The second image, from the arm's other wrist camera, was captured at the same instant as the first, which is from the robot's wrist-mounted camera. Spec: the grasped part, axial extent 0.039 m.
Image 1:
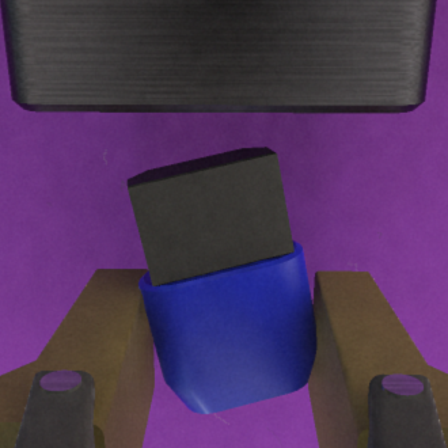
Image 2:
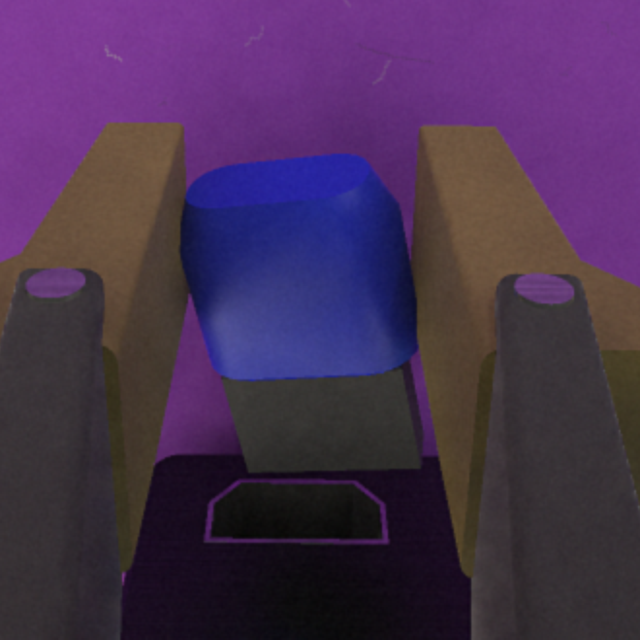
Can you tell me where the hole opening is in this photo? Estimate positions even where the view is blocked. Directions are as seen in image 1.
[235, 81]
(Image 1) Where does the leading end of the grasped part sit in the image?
[198, 163]
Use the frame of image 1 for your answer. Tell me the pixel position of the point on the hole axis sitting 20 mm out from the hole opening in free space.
[234, 213]
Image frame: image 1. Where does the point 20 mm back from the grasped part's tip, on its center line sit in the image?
[225, 285]
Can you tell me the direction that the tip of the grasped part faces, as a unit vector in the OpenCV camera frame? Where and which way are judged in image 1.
[-0.20, -0.92, -0.35]
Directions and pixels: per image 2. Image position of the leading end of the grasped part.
[338, 443]
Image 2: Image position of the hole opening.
[296, 510]
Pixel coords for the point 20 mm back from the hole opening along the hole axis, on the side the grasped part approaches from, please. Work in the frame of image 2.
[297, 386]
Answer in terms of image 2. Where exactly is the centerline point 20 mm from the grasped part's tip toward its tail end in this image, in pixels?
[308, 317]
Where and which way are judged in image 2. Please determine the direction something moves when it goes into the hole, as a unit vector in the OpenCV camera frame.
[0.00, 0.92, 0.38]
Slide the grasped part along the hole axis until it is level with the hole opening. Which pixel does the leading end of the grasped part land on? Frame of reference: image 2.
[337, 515]
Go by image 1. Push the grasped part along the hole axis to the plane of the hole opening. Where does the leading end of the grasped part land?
[197, 81]
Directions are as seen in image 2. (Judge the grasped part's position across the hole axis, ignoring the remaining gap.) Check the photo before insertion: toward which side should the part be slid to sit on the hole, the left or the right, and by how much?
The left, 5.4 mm
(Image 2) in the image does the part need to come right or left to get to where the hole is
left
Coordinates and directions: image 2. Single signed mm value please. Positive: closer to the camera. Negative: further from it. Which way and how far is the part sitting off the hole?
0.8
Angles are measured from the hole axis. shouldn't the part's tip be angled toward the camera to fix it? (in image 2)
yes
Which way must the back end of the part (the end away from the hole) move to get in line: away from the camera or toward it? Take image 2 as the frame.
Away from the camera
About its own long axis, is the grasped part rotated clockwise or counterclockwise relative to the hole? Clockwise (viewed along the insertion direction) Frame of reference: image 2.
clockwise
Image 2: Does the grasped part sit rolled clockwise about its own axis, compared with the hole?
yes
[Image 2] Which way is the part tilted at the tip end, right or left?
Right
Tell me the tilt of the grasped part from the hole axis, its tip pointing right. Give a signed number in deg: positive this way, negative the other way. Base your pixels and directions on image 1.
-11
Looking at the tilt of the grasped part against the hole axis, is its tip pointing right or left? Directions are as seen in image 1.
left
